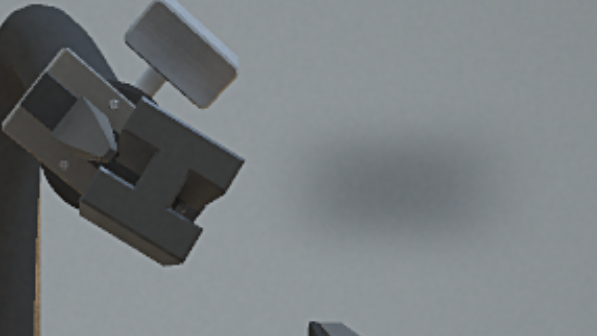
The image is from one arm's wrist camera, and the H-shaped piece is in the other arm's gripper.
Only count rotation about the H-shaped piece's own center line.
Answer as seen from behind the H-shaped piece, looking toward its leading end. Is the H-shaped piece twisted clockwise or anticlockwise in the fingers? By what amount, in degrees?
clockwise, 7°
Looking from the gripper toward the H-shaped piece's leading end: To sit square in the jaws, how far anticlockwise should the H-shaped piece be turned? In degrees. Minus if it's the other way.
7
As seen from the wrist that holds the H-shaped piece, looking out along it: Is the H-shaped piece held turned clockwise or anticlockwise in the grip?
clockwise
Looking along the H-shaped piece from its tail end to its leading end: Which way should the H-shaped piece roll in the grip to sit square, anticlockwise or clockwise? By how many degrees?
anticlockwise, 7°
